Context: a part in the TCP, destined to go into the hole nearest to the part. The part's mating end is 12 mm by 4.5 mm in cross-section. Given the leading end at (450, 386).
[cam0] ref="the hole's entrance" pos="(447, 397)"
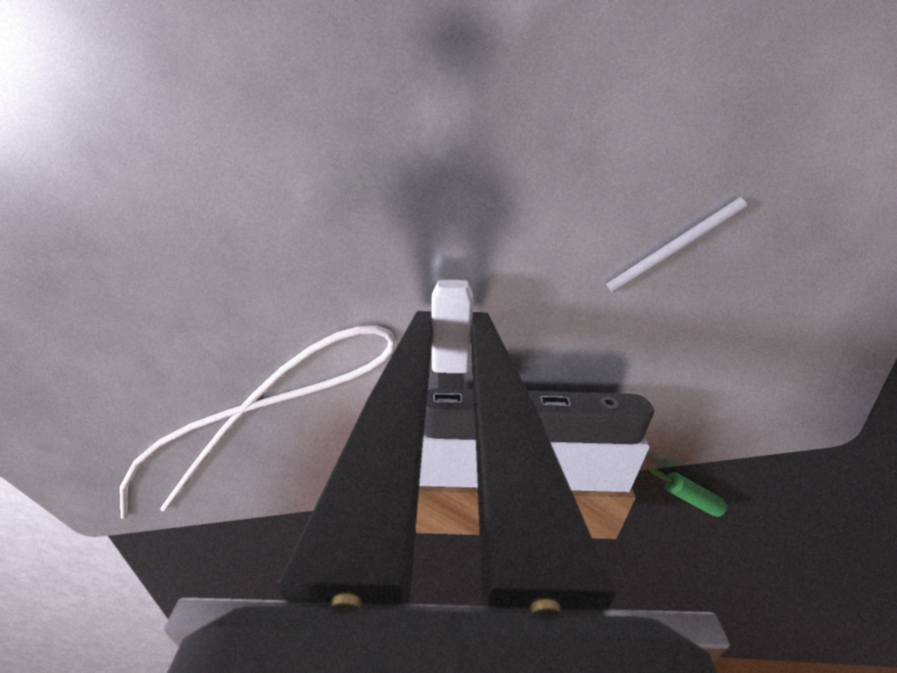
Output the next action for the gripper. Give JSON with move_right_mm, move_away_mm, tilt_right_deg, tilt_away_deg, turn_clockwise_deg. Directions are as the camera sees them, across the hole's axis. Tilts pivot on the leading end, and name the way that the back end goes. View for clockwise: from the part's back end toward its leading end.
{"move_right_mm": -1.4, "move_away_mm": -0.8, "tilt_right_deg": 0, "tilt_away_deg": -1, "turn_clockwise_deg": 0}
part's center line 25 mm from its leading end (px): (451, 343)
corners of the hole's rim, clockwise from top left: (434, 393), (460, 394), (460, 401), (434, 401)
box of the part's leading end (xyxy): [437, 383, 463, 389]
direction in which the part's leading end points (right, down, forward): [-0.01, 0.83, 0.56]
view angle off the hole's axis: 47°
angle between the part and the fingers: 90°
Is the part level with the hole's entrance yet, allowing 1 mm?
no
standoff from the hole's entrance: 6.6 mm
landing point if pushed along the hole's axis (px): (450, 396)
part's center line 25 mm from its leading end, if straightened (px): (451, 343)
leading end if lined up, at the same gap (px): (447, 387)
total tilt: 1°
